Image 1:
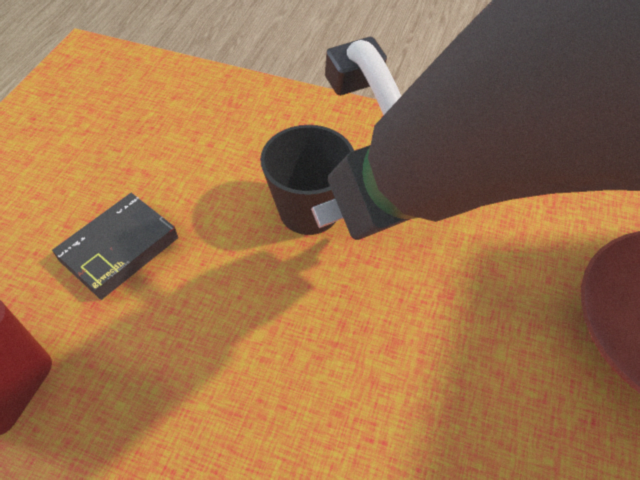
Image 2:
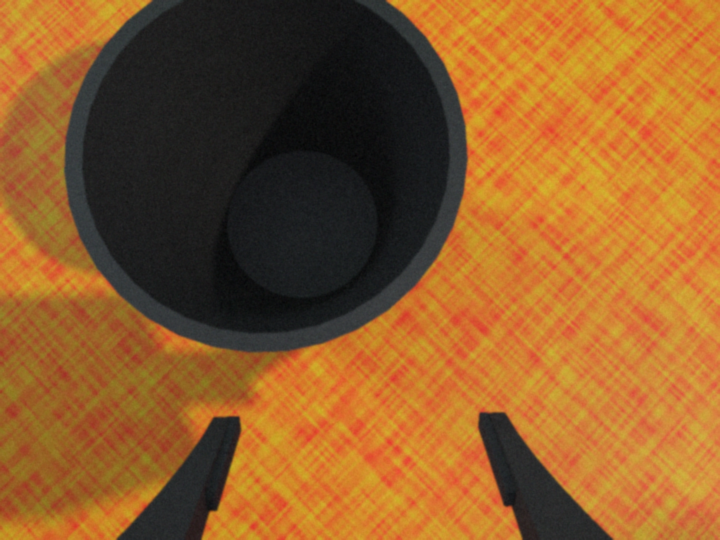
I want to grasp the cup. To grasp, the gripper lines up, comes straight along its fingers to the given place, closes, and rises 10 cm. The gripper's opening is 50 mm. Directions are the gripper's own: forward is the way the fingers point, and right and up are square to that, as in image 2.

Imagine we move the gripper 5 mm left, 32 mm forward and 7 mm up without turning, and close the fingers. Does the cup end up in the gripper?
No.

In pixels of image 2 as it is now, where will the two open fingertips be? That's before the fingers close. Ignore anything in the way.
(243, 322) and (434, 319)

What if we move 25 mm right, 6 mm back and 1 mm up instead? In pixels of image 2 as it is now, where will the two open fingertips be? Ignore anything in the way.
(360, 435) and (609, 431)

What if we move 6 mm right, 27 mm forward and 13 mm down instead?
(289, 394) and (475, 391)
